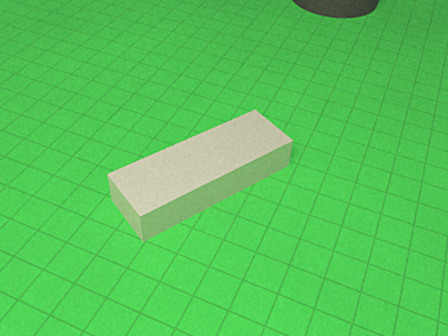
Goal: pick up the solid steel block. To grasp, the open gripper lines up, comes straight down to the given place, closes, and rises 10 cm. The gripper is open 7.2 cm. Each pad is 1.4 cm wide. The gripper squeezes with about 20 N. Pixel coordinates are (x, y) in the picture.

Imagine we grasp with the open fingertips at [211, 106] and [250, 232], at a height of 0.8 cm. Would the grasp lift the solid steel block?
Yes
